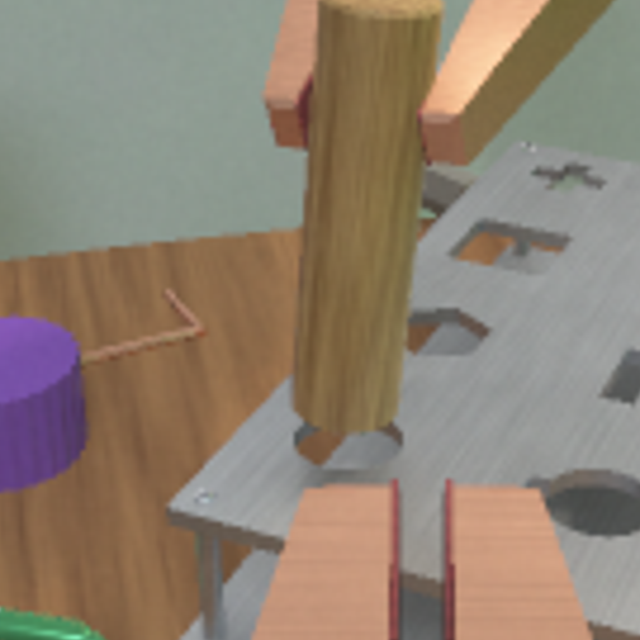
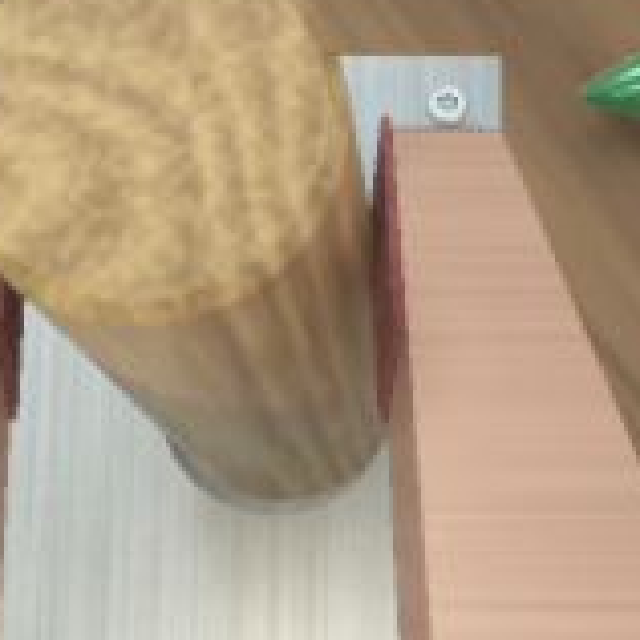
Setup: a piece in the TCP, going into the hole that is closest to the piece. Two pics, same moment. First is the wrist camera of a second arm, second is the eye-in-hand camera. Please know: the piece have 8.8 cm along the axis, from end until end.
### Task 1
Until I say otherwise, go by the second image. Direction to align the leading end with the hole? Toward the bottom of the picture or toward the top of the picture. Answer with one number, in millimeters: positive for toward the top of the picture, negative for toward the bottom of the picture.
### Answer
0
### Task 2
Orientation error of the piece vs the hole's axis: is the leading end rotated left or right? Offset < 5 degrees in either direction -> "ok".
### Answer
ok
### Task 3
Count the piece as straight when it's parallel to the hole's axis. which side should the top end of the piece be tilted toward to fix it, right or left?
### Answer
right
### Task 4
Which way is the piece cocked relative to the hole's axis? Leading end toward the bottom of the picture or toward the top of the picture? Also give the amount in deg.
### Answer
Up, 1 degree
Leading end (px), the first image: (344, 407)
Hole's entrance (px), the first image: (348, 439)
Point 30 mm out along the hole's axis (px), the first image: (348, 311)
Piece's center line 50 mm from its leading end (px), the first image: (364, 184)
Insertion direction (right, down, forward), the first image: [-0.03, 0.77, 0.63]
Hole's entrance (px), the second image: (274, 401)
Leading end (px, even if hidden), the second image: (282, 387)
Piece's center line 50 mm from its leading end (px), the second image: (222, 273)
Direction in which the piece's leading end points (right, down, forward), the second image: [0.13, 0.21, 0.97]
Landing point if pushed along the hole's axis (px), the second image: (284, 401)
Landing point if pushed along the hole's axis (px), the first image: (344, 438)
